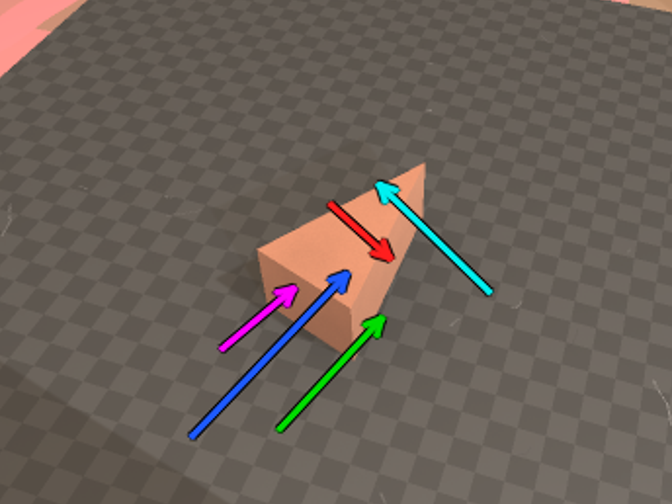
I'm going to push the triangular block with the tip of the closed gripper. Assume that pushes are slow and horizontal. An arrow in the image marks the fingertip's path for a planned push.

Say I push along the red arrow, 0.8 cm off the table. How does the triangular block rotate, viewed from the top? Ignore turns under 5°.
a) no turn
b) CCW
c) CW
c
